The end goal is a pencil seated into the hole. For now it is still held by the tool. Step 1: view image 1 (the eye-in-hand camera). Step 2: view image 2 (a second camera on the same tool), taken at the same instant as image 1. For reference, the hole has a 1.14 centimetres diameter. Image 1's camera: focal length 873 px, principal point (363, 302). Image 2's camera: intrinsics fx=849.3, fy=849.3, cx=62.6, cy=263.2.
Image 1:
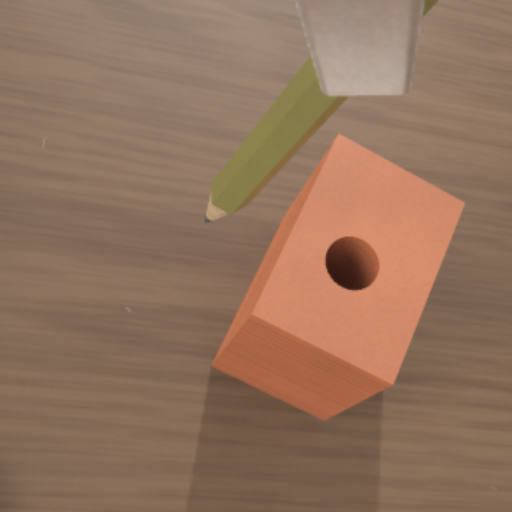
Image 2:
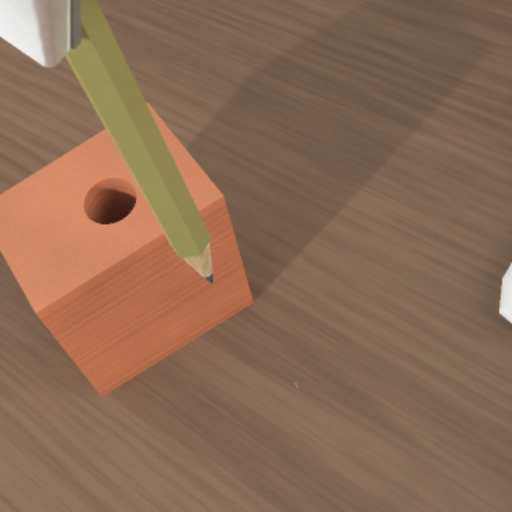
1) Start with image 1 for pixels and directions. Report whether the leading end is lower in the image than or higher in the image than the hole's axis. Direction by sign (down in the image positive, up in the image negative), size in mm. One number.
-4.9
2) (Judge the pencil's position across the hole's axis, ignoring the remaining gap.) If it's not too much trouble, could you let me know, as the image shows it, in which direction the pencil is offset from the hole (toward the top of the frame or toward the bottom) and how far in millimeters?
Toward the top of the frame, 4.9 mm
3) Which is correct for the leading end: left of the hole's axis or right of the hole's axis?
left
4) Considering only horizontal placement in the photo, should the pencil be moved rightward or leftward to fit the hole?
It should be moved rightward.
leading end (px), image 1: (206, 220)
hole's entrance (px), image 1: (352, 263)
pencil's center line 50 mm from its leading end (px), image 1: (307, 103)
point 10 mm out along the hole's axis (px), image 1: (368, 247)
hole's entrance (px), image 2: (109, 200)
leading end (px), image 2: (211, 281)
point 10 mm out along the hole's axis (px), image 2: (96, 173)
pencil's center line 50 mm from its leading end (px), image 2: (118, 102)
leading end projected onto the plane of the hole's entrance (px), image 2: (212, 284)
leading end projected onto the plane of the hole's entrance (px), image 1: (205, 223)
